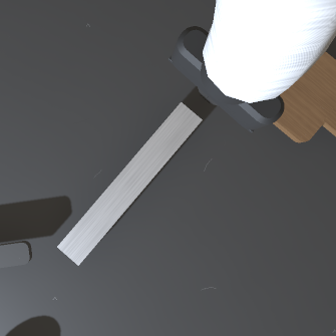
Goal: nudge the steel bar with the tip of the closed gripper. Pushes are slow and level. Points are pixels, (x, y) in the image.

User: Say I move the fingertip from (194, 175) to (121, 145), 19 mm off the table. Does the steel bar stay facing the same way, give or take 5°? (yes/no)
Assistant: no
